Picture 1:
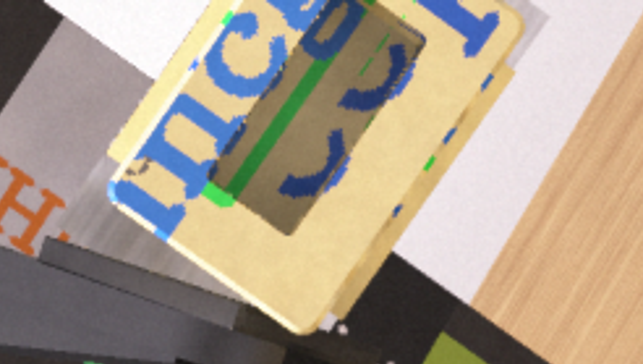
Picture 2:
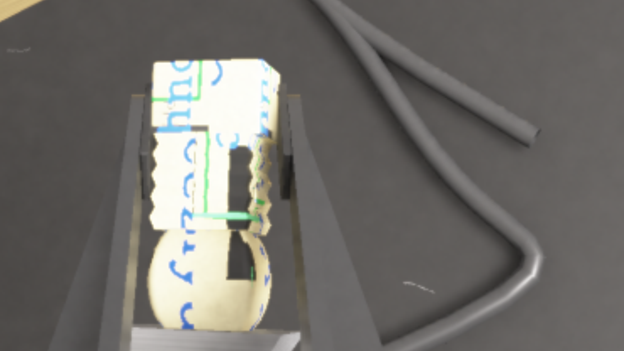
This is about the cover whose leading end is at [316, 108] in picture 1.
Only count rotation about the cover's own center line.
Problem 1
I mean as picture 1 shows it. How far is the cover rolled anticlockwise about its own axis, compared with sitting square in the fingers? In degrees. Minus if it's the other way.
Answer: -17
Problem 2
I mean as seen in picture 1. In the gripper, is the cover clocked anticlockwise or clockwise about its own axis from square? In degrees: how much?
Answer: Clockwise, 17°
